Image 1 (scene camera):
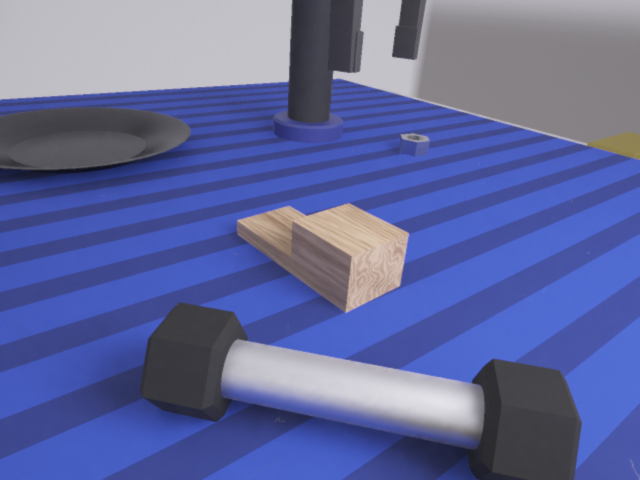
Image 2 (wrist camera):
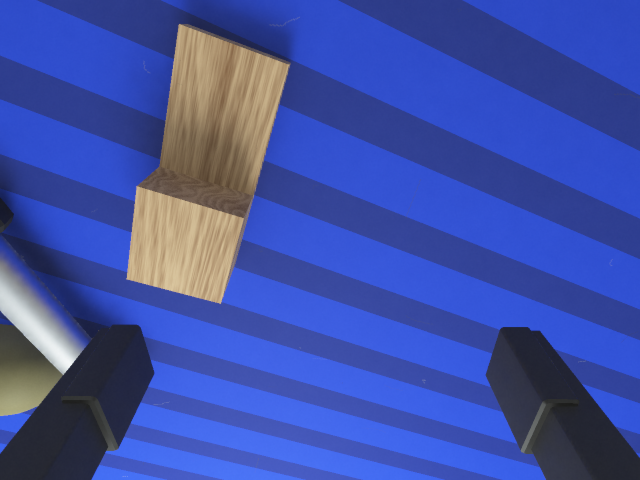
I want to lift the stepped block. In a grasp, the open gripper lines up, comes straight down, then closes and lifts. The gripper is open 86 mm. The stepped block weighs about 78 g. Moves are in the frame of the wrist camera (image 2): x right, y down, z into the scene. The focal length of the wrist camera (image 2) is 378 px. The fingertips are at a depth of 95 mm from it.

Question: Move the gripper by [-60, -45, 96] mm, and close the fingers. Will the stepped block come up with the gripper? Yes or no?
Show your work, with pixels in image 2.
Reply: Open fingertips: [115, 206] and [285, 207]
Their height above the table: 18 mm
Way in: clear.
The fingers overlap it by 20 mm from their tips.
Width at the pads: 53 mm
Once gripped, the pads press on it about 10° from head-on.
Weight: about 78 g
Center of mass: [201, 201], 1 mm horizontally from the middle of where it's gripped
The pads can hold that.
Answer: Yes
